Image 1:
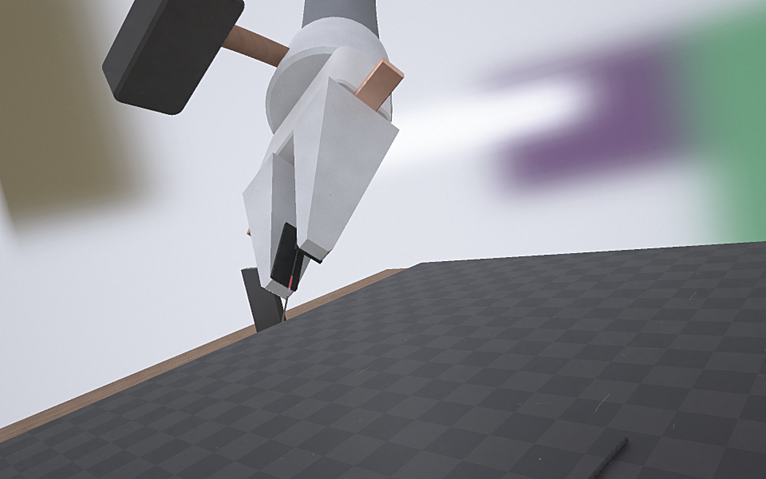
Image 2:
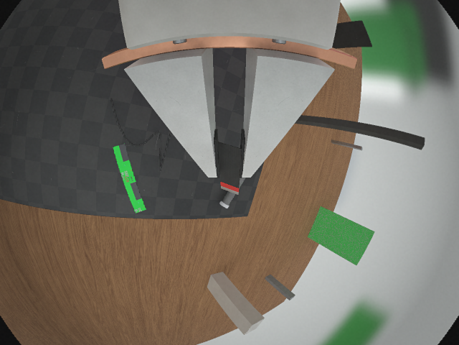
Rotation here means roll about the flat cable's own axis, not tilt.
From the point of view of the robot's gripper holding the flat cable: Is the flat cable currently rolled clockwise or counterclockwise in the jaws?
clockwise
